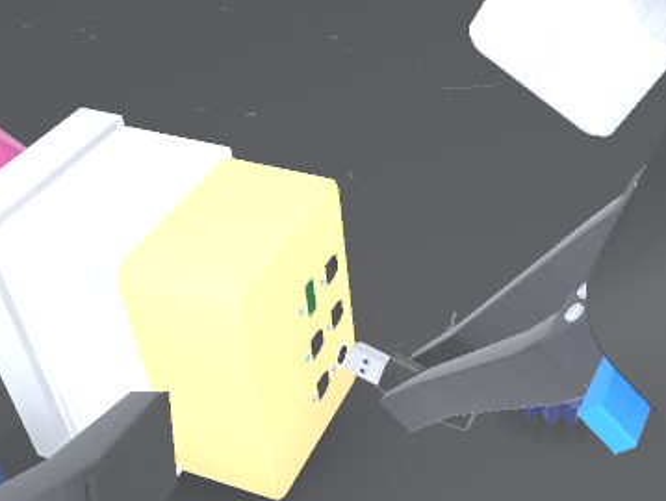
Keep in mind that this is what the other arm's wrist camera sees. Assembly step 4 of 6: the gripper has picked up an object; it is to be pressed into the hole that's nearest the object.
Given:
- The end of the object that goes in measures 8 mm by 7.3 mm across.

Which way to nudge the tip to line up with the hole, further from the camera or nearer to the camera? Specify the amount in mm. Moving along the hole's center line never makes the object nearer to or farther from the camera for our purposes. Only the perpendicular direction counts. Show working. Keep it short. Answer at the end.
Tip at (352, 353), hole at (317, 343)
Gap along the axis ≈ 11.9 mm
Pushed straight in, it lands at (318, 344)
Its miss has a component of 1.5 px further from the camera
Scale that way ≈ 1.22 px/mm
Offset = 1.5 / 1.22 = 1.2 mm
Answer: Nearer, 1.2 mm

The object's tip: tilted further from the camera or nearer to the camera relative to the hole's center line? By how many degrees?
Nearer, 7°

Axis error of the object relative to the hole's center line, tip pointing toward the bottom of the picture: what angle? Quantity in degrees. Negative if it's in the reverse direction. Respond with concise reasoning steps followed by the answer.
Tip at (352, 353)
30 mm back along its center line: (438, 397)
If it were straight, that would be at (443, 377)
The difference has a component of 20.8 px toward the bottom of the picture
At about 3.33 px/mm, that's 20.8 / 3.33 = 6.2 mm
Its back end leans asin(6.2 / 30) = 12° that way, so its tip points toward the top of the picture
Answer: -12
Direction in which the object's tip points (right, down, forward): [-0.88, -0.43, 0.18]
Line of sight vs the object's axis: 77°
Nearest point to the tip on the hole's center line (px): (351, 352)
